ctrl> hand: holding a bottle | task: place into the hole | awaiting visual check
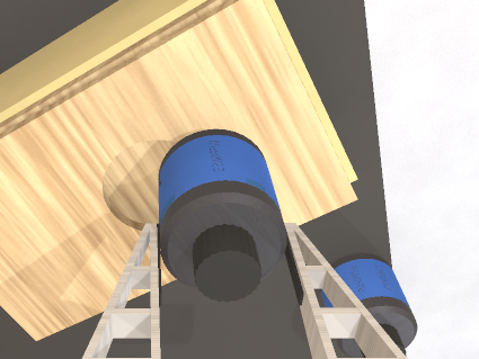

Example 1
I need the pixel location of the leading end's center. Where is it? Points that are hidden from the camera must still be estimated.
[212, 175]
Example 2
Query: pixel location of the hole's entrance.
[157, 188]
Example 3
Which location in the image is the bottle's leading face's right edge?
[260, 170]
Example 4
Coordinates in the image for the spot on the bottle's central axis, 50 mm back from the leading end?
[227, 269]
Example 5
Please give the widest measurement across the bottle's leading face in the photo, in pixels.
97 px
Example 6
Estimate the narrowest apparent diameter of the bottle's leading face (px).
82 px
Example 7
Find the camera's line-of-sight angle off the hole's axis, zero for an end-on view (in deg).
33 degrees
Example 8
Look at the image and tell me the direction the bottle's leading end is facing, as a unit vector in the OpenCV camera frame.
[0.02, -0.61, 0.79]
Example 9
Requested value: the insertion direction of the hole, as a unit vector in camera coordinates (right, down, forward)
[0.01, -0.62, 0.78]
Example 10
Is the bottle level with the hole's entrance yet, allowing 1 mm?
No
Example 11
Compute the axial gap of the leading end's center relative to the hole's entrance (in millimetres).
5.3 mm
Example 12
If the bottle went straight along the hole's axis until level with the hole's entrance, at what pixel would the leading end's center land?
[210, 166]
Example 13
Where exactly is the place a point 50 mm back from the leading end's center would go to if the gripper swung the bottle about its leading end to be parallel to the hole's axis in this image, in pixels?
[226, 272]
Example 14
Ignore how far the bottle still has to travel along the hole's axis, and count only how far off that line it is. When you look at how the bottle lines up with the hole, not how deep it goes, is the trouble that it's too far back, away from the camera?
No
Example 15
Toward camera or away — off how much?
6.7 mm toward the camera.
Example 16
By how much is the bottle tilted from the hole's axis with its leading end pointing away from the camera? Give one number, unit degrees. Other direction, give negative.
1
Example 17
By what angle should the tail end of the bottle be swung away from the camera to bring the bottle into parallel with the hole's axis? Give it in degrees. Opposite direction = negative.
1
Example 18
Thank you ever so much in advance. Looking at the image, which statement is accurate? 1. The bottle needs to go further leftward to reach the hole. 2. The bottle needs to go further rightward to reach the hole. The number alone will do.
1
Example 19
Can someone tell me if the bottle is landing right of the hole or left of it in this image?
It's landing right of it.
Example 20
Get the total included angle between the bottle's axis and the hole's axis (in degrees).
1 degree
